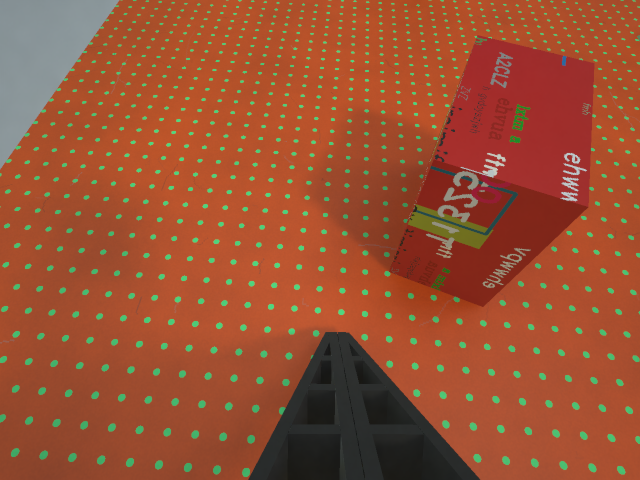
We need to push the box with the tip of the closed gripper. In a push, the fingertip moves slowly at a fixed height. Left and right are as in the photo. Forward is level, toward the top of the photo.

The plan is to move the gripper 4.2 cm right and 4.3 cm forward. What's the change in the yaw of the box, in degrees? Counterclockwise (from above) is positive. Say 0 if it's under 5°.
0

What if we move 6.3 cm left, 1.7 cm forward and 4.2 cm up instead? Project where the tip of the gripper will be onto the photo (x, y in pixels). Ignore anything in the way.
(138, 244)
